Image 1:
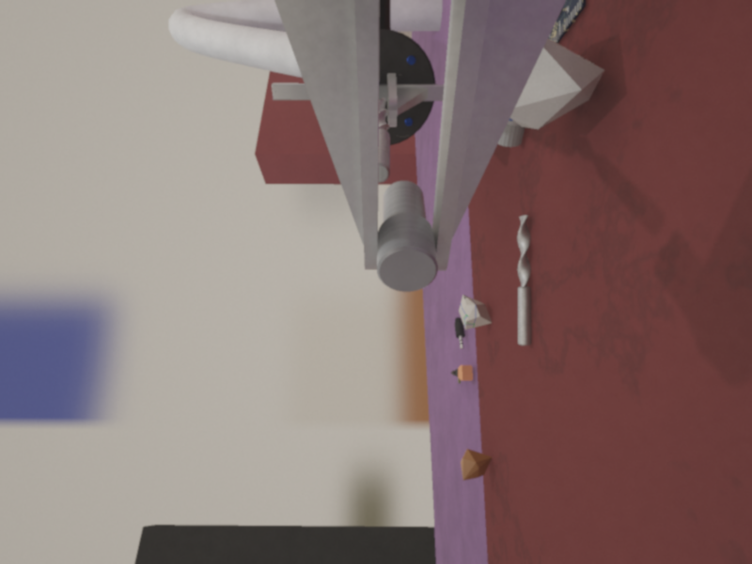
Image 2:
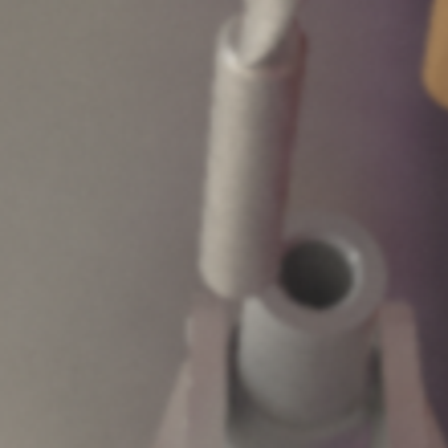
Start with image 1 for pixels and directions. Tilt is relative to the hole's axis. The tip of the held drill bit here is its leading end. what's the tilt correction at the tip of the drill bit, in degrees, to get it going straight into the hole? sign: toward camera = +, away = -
-4°

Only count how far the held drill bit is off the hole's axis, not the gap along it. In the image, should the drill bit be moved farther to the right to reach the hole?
Yes

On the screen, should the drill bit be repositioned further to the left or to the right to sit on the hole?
It should be repositioned further to the right.

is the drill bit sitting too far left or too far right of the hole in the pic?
too far left

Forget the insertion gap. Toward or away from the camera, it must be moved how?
Away from the camera
